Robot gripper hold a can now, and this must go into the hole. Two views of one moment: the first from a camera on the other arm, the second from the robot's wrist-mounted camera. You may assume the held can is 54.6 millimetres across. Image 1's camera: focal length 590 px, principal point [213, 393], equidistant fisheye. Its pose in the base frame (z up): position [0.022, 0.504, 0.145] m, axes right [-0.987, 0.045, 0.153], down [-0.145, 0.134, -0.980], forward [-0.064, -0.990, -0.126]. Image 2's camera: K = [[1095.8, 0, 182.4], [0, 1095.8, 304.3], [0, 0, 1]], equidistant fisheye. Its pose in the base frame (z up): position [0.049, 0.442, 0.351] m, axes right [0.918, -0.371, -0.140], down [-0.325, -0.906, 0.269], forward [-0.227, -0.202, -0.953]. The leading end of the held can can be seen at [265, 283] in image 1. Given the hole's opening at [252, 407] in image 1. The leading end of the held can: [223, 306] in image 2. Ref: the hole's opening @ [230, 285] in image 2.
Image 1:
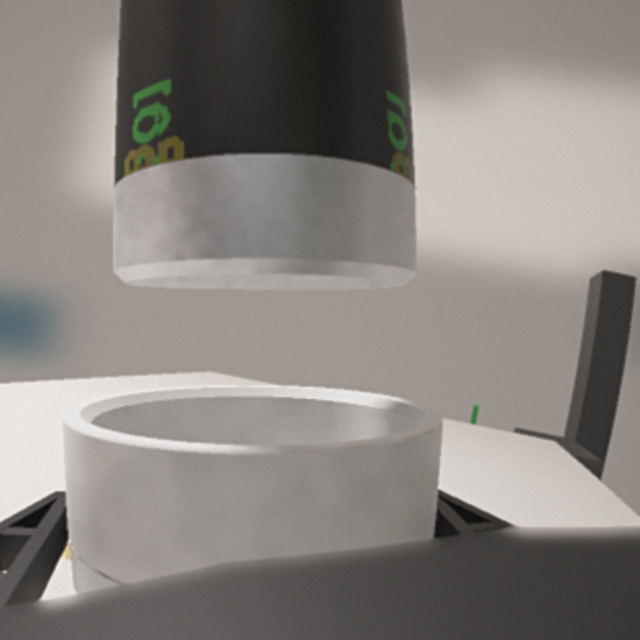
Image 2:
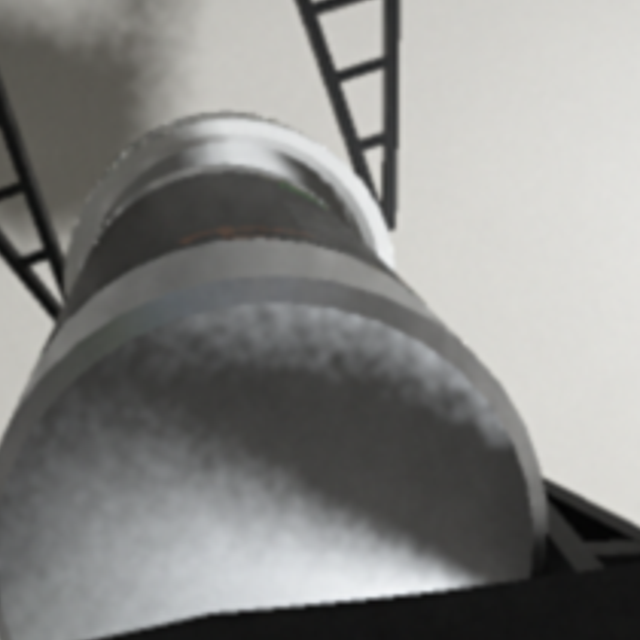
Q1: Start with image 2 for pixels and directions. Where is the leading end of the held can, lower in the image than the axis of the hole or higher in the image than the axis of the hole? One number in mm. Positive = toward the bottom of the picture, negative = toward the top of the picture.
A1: -0.7
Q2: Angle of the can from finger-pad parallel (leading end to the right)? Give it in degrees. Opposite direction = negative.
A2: 0
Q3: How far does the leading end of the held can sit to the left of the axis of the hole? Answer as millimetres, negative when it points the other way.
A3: 2.4
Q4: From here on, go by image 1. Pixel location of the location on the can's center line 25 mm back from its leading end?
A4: [264, 150]
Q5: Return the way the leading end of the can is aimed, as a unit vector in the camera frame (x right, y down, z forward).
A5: [0.00, 0.99, 0.13]
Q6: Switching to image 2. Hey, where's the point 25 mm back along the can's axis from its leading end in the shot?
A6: [228, 338]
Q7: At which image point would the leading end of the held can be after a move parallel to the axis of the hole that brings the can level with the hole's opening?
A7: [219, 282]
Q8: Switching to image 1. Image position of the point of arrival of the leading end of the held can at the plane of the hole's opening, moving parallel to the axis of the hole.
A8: [264, 409]
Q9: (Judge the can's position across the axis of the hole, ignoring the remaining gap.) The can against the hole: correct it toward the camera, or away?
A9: away
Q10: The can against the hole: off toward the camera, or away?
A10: toward the camera
